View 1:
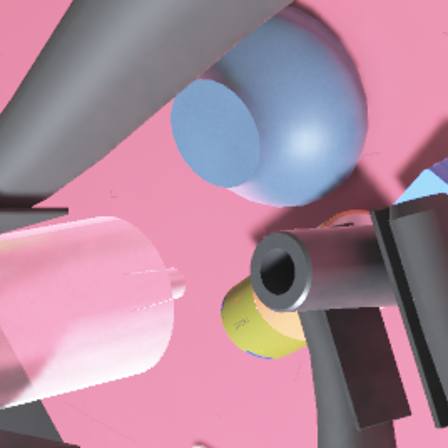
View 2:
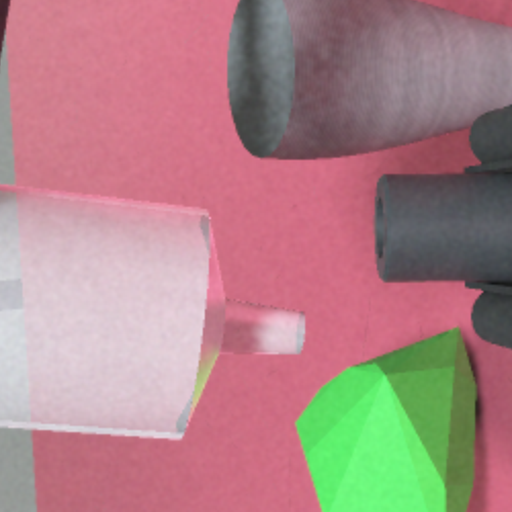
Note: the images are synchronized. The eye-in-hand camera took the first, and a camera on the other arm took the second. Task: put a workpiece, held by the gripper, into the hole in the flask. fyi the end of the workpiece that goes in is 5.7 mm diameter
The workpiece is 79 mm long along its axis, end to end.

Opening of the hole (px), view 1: (277, 271)
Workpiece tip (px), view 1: (173, 282)
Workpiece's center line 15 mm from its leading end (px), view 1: (92, 300)
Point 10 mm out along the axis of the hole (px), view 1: (213, 275)
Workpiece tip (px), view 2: (300, 333)
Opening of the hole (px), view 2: (380, 228)
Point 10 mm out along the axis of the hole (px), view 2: (284, 228)
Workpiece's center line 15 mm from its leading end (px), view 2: (156, 319)
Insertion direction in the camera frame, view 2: [1.00, -0.01, 0.09]
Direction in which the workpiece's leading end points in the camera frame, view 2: [0.97, 0.12, 0.23]
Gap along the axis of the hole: 8.4 mm
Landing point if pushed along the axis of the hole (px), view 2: (379, 331)
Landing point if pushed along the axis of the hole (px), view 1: (223, 279)
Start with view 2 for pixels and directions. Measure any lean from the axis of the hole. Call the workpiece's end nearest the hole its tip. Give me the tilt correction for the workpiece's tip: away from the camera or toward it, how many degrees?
Toward the camera, 8°
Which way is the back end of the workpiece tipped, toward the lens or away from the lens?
Toward the lens
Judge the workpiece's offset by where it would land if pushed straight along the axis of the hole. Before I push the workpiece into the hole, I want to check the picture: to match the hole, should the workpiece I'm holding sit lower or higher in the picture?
higher
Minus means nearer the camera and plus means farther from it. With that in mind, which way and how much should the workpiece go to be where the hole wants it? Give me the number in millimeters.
-1.6 mm
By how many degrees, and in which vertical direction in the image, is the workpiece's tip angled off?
7° down
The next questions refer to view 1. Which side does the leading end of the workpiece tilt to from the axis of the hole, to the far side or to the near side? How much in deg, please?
8° to the far side
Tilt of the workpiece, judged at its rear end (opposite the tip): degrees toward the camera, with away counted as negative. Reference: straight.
8°
